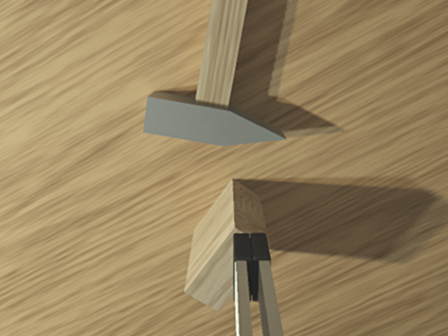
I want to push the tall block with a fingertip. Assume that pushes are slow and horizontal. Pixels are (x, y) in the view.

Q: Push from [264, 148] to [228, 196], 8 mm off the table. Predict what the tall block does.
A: It slides, and turns counterclockwise by about 20° (seen from above).
